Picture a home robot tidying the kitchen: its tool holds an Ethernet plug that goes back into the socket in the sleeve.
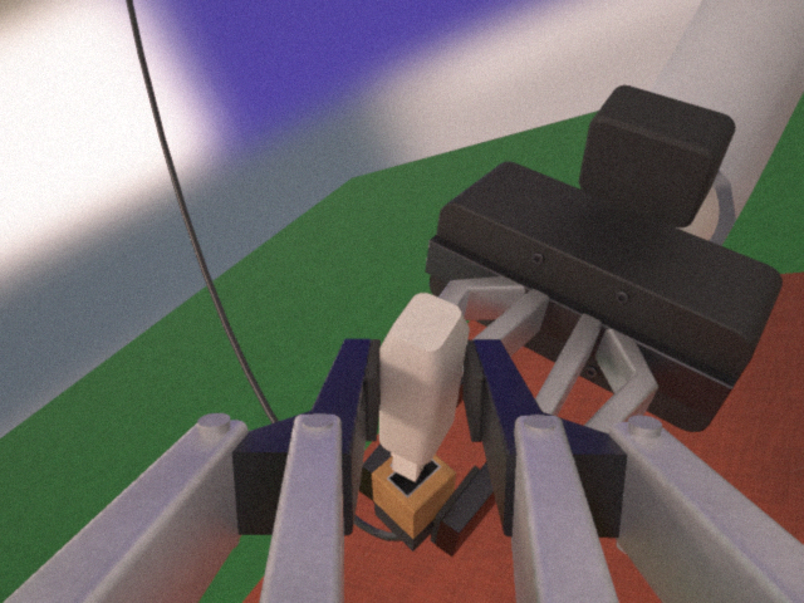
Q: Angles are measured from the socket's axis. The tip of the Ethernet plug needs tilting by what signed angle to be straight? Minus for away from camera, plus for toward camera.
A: +2.3°
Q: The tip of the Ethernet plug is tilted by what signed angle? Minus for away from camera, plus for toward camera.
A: -2.3°
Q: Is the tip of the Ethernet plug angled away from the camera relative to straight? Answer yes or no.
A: yes
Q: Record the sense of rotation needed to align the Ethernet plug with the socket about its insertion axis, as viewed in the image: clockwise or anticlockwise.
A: clockwise
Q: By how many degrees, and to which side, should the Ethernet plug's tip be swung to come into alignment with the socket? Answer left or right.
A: 2.1 degrees, right
